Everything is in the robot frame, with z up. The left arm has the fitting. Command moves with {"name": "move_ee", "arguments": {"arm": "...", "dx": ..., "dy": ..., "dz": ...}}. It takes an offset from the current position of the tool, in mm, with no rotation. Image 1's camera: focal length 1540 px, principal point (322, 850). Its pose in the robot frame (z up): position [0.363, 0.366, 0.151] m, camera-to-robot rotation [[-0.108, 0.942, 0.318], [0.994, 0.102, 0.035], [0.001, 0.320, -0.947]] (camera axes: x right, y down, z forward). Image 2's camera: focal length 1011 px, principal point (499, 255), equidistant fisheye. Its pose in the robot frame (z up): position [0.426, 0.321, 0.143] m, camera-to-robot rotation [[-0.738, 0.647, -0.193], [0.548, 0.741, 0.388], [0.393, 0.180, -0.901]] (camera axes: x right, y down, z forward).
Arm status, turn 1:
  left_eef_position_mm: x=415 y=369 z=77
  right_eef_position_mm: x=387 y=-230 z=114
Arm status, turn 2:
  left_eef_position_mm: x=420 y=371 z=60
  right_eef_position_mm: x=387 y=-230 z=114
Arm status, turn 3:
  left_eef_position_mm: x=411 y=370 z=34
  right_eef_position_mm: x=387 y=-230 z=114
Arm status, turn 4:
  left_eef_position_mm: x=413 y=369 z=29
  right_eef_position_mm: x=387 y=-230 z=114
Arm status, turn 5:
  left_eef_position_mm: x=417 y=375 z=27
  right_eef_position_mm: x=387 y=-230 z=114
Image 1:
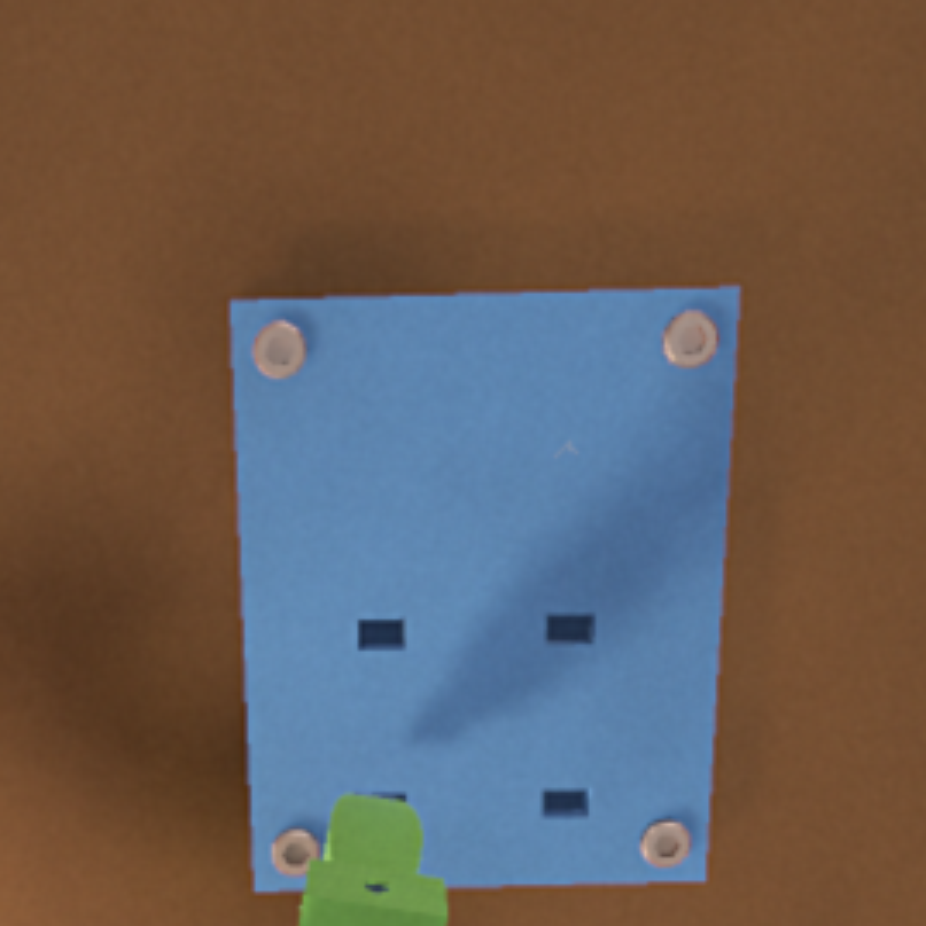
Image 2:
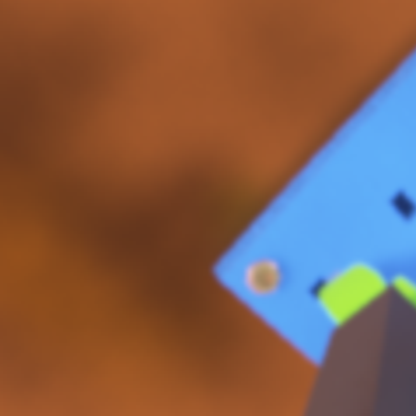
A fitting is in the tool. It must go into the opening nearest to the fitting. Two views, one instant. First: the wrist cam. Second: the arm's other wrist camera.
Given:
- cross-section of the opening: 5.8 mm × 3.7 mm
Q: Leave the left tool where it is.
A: {"name": "move_ee", "arguments": {"arm": "left", "dx": 0, "dy": 0, "dz": 0}}
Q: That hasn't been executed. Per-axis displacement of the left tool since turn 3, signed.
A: x=6 y=5 z=-7
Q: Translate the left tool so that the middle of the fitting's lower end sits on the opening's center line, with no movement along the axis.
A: {"name": "move_ee", "arguments": {"arm": "left", "dx": 3, "dy": 2, "dz": 0}}
